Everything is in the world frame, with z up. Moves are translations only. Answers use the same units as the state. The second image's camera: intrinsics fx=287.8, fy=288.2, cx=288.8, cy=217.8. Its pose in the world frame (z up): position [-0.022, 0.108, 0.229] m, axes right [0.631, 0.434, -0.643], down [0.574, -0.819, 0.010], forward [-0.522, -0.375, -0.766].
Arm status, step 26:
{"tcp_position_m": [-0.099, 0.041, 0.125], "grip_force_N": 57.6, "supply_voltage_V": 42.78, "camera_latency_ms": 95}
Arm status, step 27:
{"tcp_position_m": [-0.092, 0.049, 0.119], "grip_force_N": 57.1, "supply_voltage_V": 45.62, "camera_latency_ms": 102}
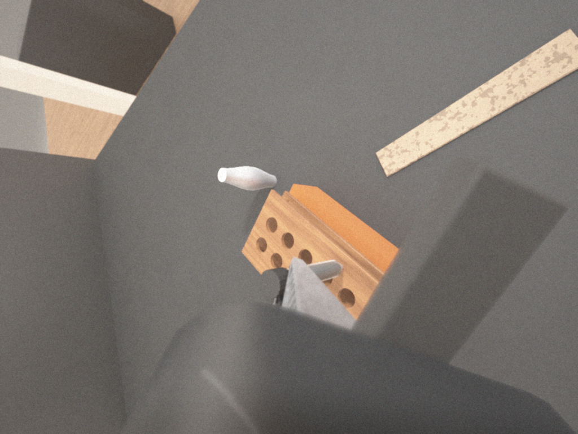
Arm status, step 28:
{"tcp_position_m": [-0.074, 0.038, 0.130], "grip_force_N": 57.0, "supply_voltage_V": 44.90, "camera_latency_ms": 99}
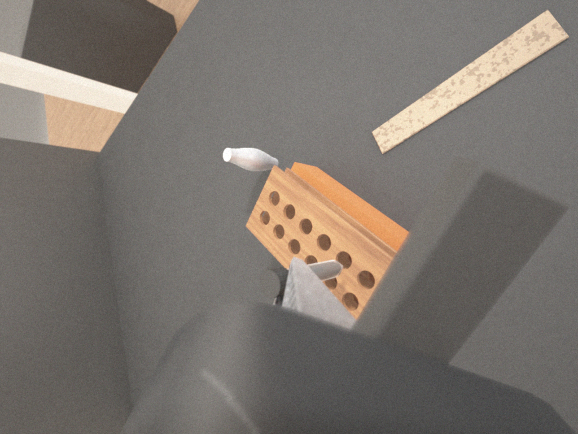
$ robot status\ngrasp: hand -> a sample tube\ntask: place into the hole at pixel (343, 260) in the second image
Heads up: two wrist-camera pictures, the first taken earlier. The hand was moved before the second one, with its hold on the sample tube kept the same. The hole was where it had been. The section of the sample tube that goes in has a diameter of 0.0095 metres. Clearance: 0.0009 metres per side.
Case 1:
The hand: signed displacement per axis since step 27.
[0.018, -0.011, 0.011]
